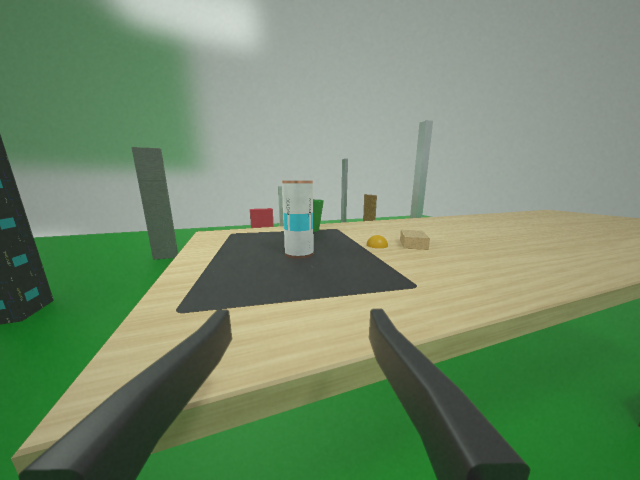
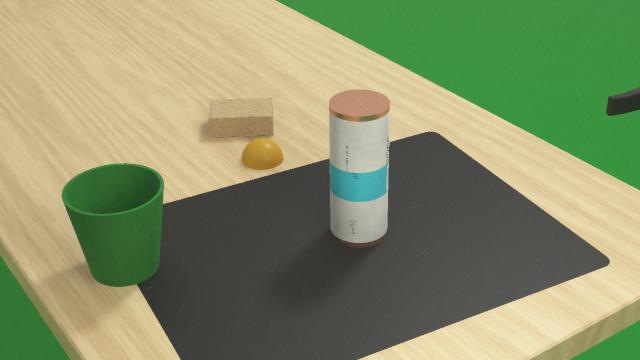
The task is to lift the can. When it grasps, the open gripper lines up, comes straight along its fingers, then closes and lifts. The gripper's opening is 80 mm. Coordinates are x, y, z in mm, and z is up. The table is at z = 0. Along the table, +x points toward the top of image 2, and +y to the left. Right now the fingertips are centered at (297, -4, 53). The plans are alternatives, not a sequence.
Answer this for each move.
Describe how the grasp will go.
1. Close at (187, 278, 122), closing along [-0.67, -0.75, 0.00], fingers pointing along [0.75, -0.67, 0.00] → It's held firmly, and lifts cleanly.
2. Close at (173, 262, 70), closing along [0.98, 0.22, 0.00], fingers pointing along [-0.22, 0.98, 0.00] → A finger hits the can on the way in.
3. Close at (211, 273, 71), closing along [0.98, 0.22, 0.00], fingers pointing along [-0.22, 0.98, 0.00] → A finger hits the can on the way in.
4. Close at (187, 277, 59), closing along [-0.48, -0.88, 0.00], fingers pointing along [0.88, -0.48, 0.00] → It's held firmly, and lifts cleanly.
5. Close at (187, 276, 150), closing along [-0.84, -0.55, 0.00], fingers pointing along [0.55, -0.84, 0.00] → The fingers miss it, and close on air.
